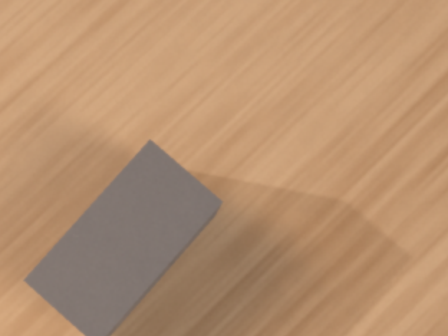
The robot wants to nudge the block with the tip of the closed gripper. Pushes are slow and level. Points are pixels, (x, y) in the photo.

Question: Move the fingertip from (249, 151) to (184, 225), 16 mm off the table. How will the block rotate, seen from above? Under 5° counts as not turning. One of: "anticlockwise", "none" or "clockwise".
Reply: clockwise
